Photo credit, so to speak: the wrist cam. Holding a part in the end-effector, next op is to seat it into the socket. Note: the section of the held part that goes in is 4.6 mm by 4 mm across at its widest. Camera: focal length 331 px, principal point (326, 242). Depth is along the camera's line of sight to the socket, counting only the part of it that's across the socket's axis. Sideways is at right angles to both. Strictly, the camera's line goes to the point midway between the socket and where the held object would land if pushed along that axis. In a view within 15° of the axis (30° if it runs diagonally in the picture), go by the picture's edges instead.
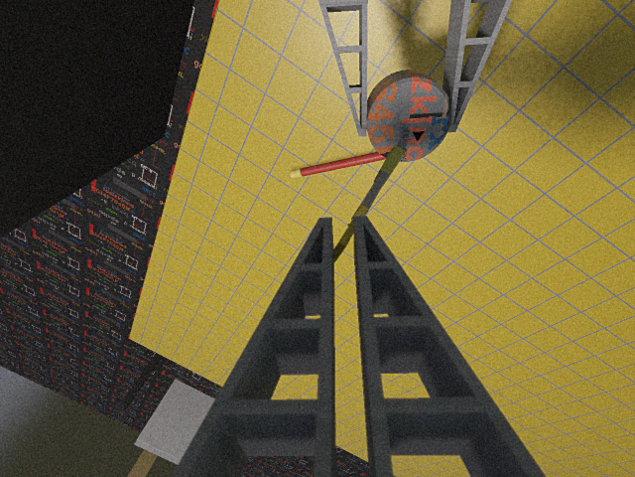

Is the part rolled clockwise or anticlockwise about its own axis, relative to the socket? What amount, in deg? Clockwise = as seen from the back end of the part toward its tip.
Hard to tell from this view: somewhere between 41 deg clockwise and 12 deg clockwise. I'd look again from closer, or from another side.
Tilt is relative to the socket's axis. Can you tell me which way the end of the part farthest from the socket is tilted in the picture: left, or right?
Left
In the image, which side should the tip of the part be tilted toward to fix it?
Left
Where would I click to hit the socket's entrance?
(418, 135)
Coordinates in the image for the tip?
(402, 144)
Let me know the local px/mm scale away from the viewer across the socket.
1.8
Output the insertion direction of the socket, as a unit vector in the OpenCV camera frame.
[0.02, -0.61, 0.79]
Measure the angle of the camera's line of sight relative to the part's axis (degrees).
22
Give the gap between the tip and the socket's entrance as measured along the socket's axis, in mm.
4.2
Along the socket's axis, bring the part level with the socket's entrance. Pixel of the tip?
(401, 141)
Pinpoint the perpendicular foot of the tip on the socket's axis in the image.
(419, 138)
